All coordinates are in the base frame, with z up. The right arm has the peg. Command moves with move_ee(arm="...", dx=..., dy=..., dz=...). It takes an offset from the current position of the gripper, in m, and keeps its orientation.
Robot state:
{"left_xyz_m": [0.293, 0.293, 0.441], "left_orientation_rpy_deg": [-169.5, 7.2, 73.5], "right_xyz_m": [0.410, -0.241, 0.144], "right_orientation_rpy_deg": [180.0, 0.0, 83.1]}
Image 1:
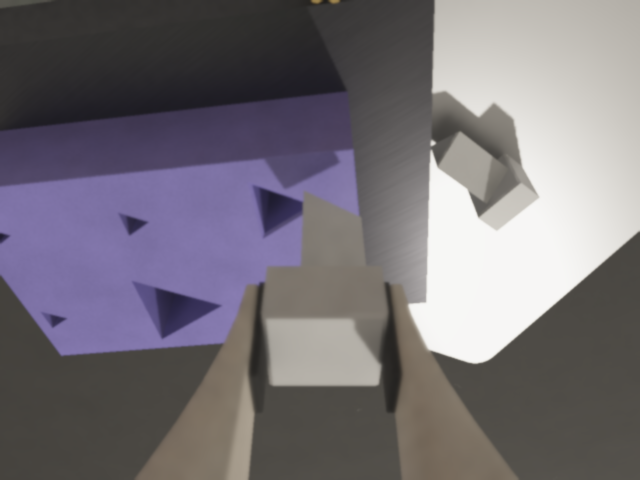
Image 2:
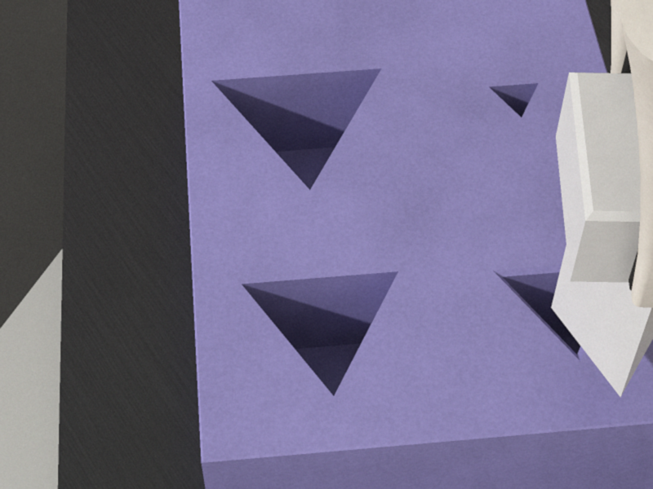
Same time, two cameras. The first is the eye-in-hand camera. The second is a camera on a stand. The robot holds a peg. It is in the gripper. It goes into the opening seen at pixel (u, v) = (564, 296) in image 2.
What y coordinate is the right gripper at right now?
-0.241 m
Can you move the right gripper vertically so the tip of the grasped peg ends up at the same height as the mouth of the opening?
move_ee(arm="right", dx=0.000, dy=0.000, dz=-0.010)
